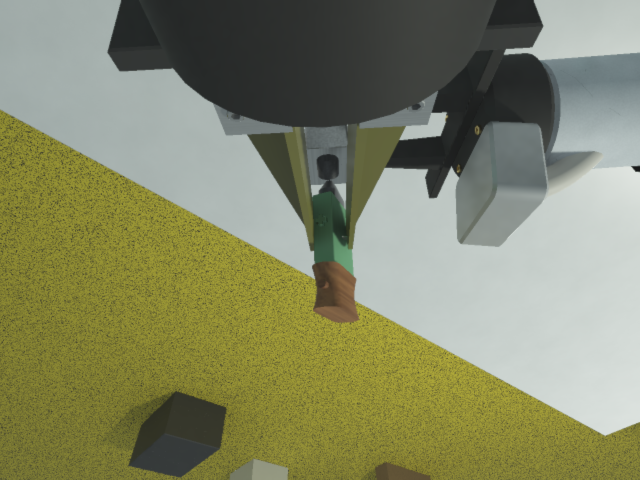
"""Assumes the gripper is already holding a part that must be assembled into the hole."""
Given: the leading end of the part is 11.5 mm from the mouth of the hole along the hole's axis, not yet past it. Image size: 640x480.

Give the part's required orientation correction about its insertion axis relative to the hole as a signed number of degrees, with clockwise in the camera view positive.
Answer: 19.8°
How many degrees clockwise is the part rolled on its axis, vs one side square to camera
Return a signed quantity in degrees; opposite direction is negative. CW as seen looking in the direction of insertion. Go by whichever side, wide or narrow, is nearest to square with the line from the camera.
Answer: -19.4
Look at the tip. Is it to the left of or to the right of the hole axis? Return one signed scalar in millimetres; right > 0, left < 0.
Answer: 1.2
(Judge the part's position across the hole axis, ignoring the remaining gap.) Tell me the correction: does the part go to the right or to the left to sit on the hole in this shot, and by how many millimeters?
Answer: To the left, 1.2 millimeters
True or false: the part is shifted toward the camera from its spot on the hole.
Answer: True
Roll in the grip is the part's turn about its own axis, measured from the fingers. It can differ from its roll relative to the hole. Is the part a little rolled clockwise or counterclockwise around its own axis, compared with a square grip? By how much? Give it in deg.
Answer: 19.8 degrees counterclockwise
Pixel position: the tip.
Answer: x=331, y=184
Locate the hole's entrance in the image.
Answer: x=327, y=167
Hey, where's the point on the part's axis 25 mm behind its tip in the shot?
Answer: x=333, y=228
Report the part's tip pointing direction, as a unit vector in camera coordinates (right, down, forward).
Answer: [-0.03, -0.92, 0.40]
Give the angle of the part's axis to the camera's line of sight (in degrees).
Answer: 58.5
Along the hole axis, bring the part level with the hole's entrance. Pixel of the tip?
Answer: x=330, y=165
